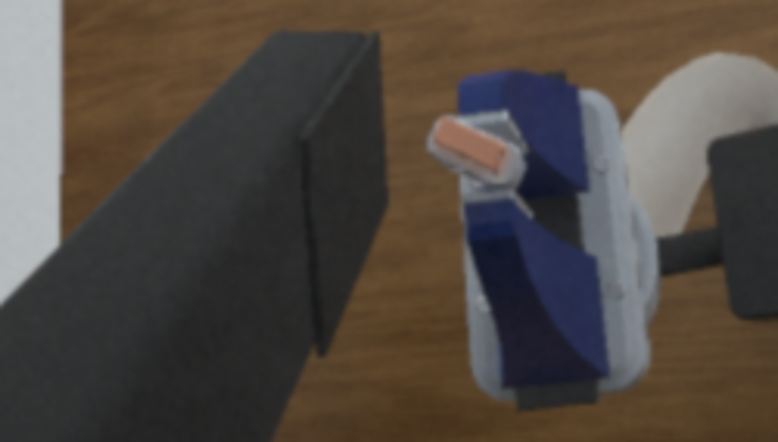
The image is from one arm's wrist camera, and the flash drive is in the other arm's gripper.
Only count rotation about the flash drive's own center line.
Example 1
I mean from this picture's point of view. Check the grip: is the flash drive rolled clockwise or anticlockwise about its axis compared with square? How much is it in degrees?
31 deg clockwise

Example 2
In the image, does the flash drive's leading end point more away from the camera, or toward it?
toward
